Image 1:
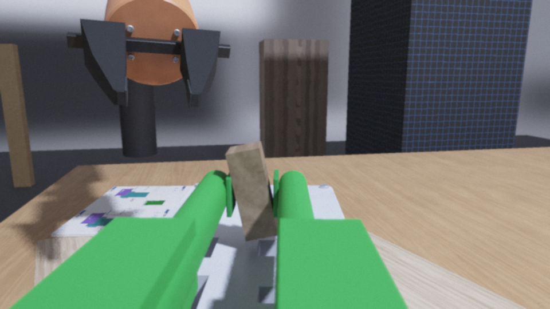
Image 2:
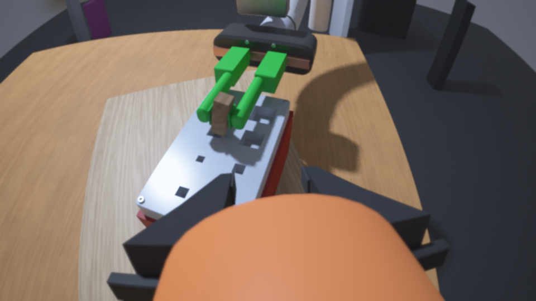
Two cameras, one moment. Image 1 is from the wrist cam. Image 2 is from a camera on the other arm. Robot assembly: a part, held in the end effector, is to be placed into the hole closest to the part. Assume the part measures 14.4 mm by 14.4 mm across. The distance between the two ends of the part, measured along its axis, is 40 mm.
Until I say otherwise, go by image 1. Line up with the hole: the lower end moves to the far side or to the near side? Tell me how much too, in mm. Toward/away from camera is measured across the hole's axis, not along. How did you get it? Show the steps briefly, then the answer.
Image 1: lower end at x=262, y=231, hole at x=275, y=247
Image 2: lower end at x=220, y=129, hole at x=216, y=131
Let g be the gap along the axis, d the offset away from image 1's camera, and s the offset to the right in image 1
s ≈ -5.7 mm
In image 1 it looks 6.9 mm out along the axis: 0.9 g + 0.43 d + 0.01 s = 6.9
In image 2 it looks 1.1 mm out along the axis: 0.72 g - 0.61 d + 0.32 s = 1.1
Solving: g = 6.4 mm, d = 2.8 mm
=> near side, 2.8 mm

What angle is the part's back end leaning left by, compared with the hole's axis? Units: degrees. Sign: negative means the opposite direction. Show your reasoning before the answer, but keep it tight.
Lower end at x=262, y=231
30 mm back along its center line: x=248, y=169
If it were straight, that would be at x=262, y=167
The difference has a component of 13.8 px left
At about 2.29 px/mm, that's 13.8 / 2.29 = 6.0 mm
Its back end leans asin(6.0 / 30) = 12° that way, so its lower end points right
=> +12

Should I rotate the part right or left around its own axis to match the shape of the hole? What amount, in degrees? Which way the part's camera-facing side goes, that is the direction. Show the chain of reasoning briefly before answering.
Across its lower end, its midline runs from x=247, y=234 to x=278, y=229
Matched to the hole, that would run from x=247, y=234 to x=278, y=229
So it's rolled about 0°
=> 0°
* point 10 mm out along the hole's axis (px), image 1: x=275, y=226
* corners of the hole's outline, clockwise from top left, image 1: x=259, y=240, x=292, y=240, x=292, y=255, x=257, y=255
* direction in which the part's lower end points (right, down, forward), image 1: [0.20, 0.96, 0.21]
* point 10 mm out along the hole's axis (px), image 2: x=215, y=123
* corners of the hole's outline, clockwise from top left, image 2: x=212, y=124, x=226, y=127, x=220, y=137, x=206, y=134
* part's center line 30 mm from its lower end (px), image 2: x=223, y=106
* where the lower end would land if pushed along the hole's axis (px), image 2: x=220, y=134
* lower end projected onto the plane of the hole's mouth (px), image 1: x=262, y=245
